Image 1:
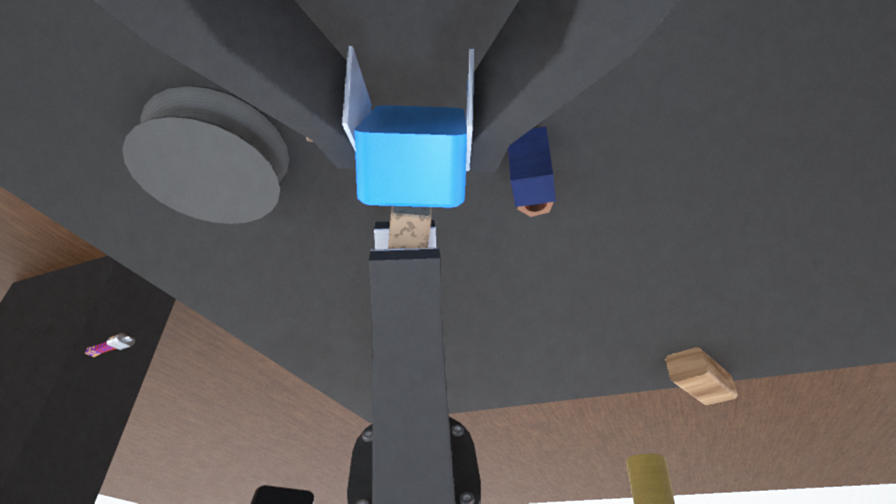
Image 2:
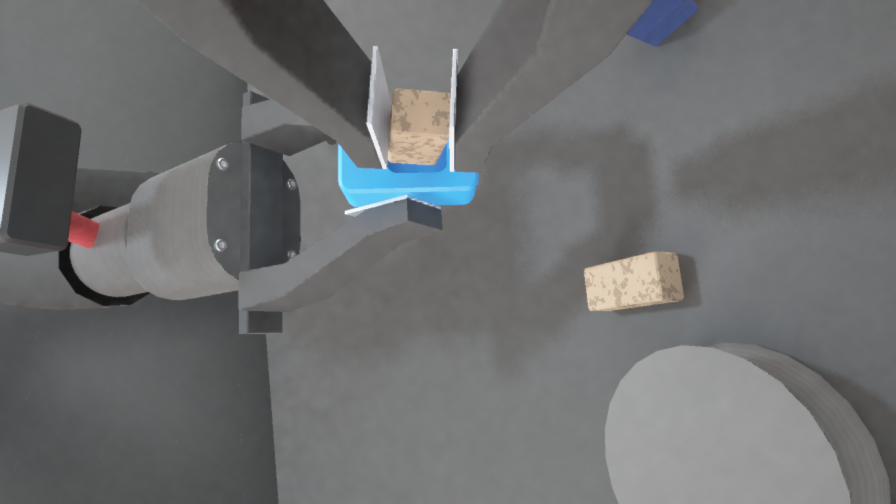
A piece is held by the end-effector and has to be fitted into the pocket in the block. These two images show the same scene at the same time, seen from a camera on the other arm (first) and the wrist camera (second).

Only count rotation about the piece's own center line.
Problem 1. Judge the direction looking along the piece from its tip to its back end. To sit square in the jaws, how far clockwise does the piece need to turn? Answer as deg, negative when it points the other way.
-1
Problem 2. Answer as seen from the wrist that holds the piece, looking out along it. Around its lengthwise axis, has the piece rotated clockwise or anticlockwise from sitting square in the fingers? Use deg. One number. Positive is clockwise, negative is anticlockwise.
-1
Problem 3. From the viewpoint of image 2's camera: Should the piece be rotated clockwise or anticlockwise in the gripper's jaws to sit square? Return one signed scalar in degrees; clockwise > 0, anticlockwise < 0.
1
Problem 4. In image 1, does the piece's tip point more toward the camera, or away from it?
Toward
